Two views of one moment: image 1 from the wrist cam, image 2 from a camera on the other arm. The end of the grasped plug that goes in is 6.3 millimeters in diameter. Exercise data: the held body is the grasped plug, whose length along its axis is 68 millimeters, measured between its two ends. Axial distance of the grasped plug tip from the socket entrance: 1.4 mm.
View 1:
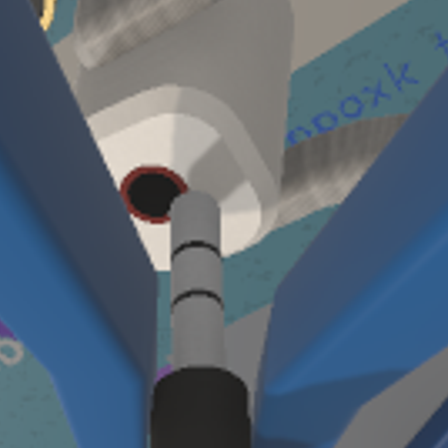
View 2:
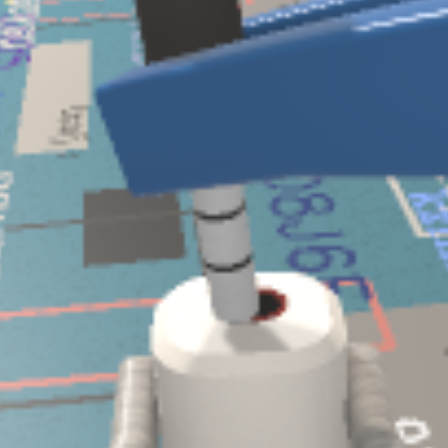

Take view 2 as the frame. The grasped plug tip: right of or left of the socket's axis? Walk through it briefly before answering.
Leading end at [237, 314], socket at [255, 304]
Gap along the axis ≈ 1.4 mm
Pushed straight in, it lands at [237, 323]
Its miss has a component of 19.1 px left
Scale that way ≈ 7.41 px/mm
Offset = 19.1 / 7.41 = 2.6 mm
So: left
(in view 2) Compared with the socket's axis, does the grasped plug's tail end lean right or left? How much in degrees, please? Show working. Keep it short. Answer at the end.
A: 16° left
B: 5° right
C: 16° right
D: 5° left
Leading end at [237, 314]
30 mm back along its center line: [204, 109]
If it were straight, that would be at [225, 100]
The difference has a component of 20.9 px left
At about 8.47 px/mm, that's 20.9 / 8.47 = 2.5 mm
Its tail end leans asin(2.5 / 30) = 5° that way, so its leading end points right
So: D
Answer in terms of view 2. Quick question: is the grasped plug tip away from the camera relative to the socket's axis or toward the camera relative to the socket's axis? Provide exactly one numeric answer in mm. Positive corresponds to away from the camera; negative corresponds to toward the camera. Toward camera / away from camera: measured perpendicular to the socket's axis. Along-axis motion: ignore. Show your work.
View 2: leading end at [237, 314], socket at [255, 304]
View 1: leading end at [194, 205], socket at [154, 195]
Let g be the gap along the axis, d the offset away from view 2's camera, and s the offset to the right in view 2
s ≈ -2.6 mm
In view 2 it looks -1.2 mm out along the axis: 0.85 g + 0.52 d + 0.01 s = -1.2
In view 1 it looks 5.2 mm across the axis (right is positive): -0.8 d - 0.6 s = 5.2
Solving: g = 1.4 mm, d = -4.6 mm
So: -4.6
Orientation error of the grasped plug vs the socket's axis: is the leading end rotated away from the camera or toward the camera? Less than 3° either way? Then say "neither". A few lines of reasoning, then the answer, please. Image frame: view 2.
Leading end at [237, 314]
30 mm back along its center line: [204, 109]
If it were straight, that would be at [225, 100]
The difference has a component of 7.0 px toward the camera
At about 2.9 px/mm, that's 7.0 / 2.9 = 2.4 mm
Its tail end leans asin(2.4 / 30) = 5° that way, so its leading end points away from the camera
So: away
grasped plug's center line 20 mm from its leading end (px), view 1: [197, 331]
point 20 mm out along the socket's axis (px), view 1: [137, 315]
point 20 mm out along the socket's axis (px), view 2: [249, 170]
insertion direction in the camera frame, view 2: [0.05, 0.89, 0.46]
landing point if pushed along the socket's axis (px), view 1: [195, 197]
